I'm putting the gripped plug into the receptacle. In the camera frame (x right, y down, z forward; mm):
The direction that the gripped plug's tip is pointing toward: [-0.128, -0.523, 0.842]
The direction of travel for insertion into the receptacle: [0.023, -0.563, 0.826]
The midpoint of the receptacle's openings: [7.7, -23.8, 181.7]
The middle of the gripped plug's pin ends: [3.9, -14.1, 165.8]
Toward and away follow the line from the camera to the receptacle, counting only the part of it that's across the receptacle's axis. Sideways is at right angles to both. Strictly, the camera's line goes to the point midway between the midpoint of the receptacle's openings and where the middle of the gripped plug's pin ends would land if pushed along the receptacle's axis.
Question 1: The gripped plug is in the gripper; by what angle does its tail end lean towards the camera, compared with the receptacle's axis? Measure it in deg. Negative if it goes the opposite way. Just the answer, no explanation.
2
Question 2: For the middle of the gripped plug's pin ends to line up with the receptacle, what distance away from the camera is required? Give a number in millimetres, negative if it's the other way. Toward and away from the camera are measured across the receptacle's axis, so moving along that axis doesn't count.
1.0
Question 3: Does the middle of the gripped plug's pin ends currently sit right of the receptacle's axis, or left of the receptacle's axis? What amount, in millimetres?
left, 3.3 mm
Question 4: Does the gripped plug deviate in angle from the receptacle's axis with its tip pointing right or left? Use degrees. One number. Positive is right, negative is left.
-9
